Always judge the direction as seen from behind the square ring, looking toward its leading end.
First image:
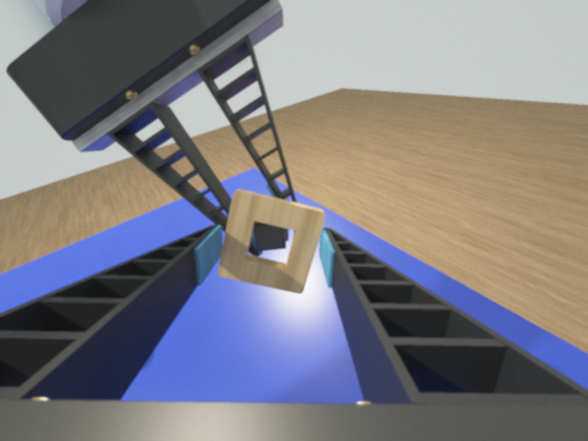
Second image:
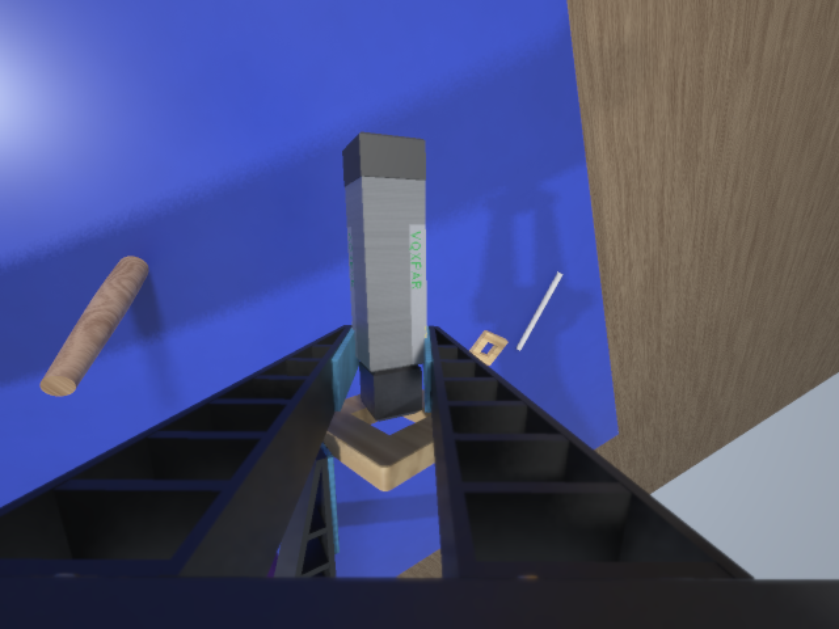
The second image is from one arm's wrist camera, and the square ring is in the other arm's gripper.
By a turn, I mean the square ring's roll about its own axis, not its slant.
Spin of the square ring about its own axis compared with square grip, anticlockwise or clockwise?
clockwise
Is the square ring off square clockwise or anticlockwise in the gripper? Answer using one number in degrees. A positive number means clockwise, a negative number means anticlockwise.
+12.7
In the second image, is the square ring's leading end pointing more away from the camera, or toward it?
toward
